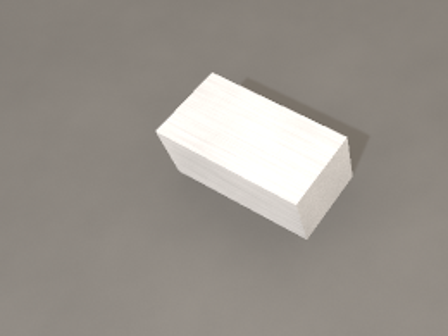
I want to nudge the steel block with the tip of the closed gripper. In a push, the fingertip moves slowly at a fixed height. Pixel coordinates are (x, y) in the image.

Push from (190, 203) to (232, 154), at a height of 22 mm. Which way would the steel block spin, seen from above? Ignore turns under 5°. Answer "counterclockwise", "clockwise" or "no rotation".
clockwise
